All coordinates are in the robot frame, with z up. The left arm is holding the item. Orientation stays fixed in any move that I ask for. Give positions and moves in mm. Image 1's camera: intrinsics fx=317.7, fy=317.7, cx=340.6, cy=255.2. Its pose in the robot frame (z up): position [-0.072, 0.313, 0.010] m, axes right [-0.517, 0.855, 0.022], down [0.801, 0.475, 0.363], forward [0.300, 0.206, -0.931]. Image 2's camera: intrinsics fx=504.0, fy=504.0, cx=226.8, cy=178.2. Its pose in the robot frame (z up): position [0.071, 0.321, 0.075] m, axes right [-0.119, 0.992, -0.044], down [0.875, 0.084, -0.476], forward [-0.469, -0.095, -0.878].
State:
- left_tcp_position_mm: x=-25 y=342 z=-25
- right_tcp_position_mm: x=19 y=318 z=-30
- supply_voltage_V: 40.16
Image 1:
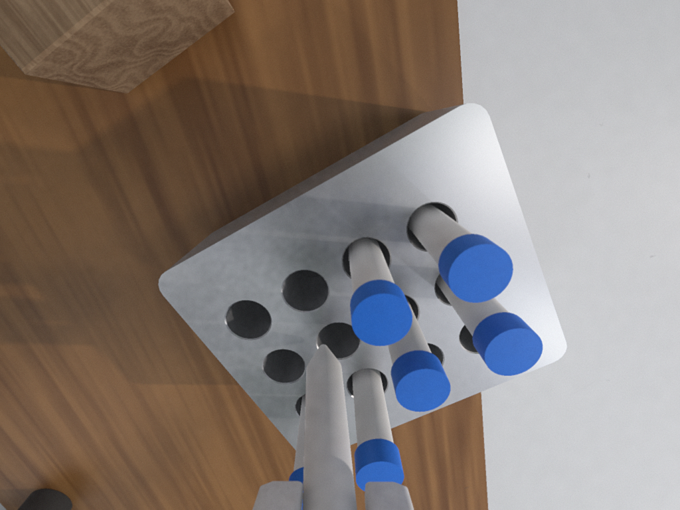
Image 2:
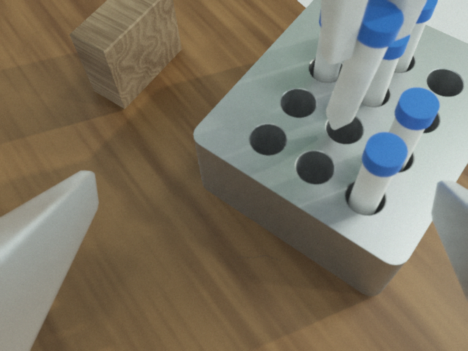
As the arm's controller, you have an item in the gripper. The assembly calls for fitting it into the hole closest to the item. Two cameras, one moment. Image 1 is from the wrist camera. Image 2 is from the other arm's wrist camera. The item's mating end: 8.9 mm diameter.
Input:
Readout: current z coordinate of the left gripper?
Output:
-25 mm

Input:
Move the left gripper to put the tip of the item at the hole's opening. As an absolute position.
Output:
x=-27 y=346 z=-28
